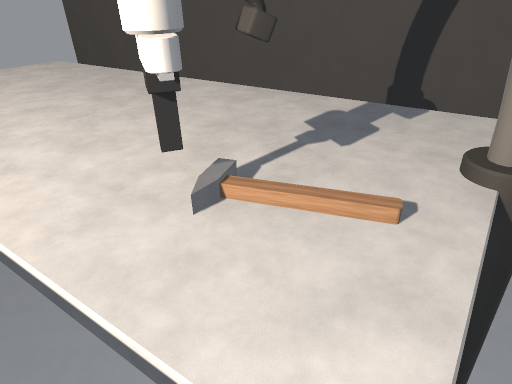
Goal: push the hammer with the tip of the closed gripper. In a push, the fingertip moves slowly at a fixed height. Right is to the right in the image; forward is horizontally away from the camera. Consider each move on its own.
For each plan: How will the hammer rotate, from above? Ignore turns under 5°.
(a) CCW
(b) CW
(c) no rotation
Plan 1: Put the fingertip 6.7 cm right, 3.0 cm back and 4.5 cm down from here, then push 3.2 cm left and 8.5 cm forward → a
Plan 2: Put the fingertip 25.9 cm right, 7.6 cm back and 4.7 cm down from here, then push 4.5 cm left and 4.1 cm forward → c
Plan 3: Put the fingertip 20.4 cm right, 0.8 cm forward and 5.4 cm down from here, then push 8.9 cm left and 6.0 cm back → b
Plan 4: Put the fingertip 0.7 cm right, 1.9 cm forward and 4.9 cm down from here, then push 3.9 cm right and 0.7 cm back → c
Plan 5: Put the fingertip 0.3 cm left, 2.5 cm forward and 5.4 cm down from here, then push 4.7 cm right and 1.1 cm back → c
